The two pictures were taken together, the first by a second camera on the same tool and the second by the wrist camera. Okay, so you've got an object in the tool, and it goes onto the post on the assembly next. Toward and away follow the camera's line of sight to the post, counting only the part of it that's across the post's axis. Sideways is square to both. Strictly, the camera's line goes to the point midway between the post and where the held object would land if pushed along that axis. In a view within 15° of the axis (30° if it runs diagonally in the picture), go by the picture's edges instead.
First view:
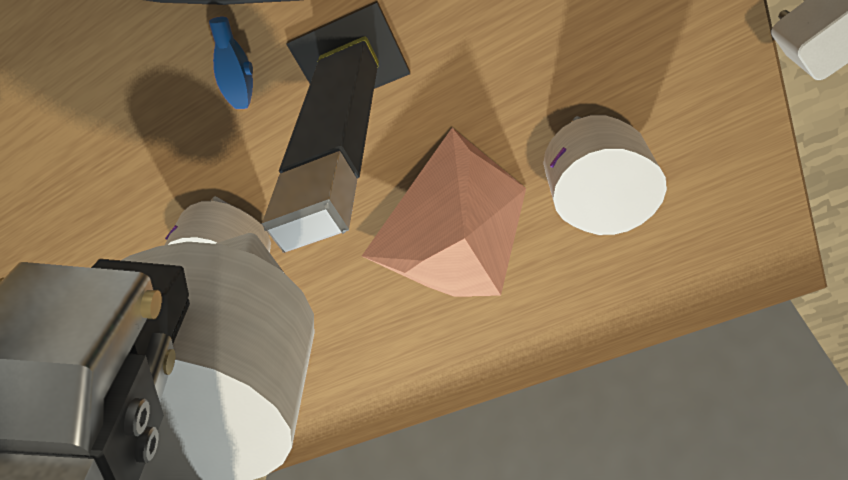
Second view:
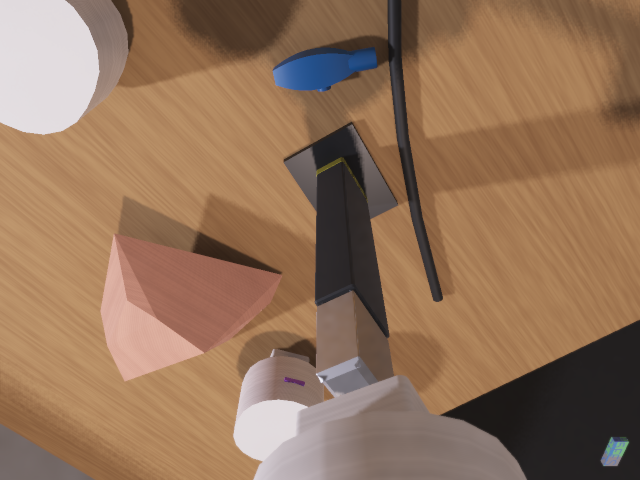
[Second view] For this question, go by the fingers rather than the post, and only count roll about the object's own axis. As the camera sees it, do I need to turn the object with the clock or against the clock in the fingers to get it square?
with
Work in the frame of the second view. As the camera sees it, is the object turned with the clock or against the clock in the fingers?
against
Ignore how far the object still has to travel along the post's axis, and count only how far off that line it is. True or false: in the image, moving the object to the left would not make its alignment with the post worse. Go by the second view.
True
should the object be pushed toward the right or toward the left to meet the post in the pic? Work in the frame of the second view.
toward the left
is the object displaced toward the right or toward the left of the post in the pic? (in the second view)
toward the right
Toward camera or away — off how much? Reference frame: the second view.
18 mm toward the camera.
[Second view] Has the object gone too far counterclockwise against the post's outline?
No
